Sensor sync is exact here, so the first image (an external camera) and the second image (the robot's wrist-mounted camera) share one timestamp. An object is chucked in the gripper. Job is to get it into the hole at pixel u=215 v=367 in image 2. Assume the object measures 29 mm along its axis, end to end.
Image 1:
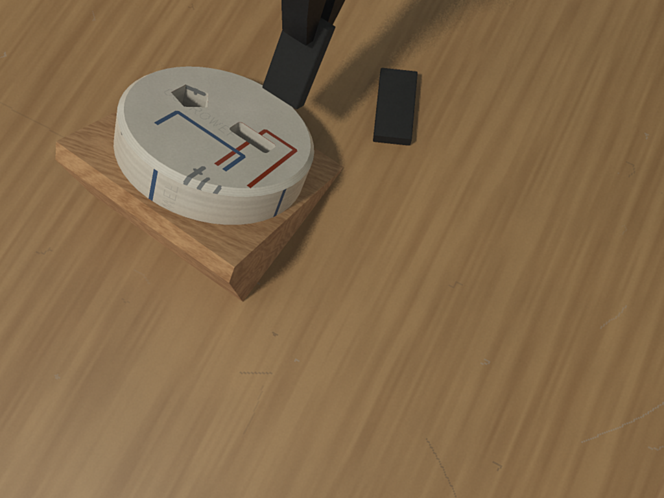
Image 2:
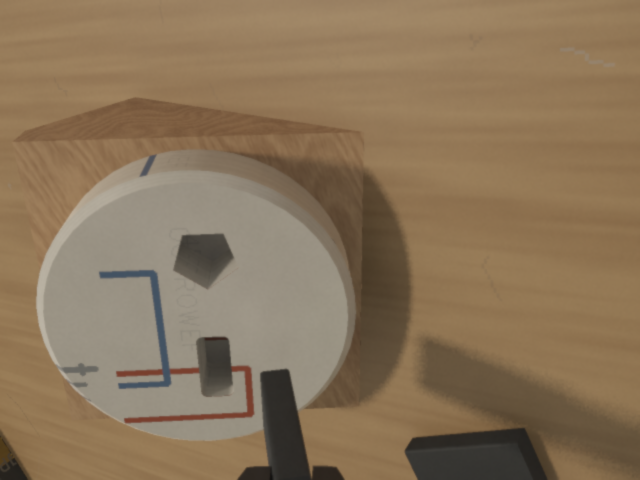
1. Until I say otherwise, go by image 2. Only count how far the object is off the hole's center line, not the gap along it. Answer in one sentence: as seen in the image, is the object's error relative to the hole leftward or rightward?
Its error is rightward.

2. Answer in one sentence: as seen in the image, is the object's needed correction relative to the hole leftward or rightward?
Its needed correction is leftward.

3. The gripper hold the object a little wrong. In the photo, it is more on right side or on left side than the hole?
Right side

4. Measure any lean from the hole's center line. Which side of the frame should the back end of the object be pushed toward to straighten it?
Left
